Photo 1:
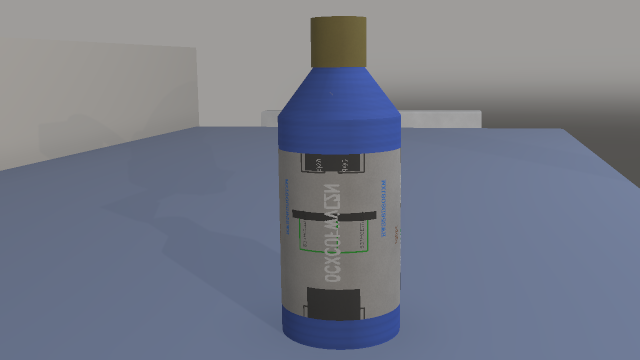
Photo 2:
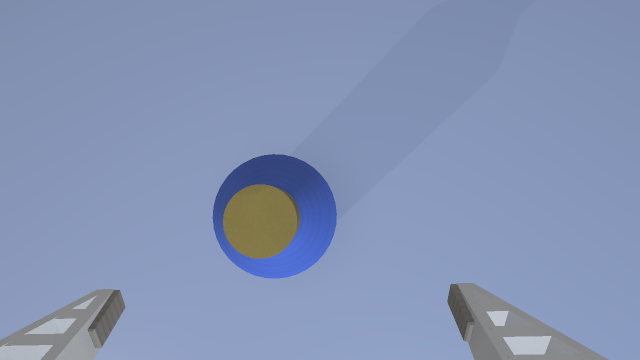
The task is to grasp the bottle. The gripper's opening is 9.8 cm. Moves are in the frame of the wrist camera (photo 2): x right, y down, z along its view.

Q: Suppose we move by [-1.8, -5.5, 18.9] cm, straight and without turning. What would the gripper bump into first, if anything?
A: The bottle

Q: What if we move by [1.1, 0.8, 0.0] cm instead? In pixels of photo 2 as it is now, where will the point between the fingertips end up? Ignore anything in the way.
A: [322, 321]

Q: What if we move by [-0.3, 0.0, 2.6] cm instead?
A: [285, 273]

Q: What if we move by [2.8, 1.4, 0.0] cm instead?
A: [380, 341]
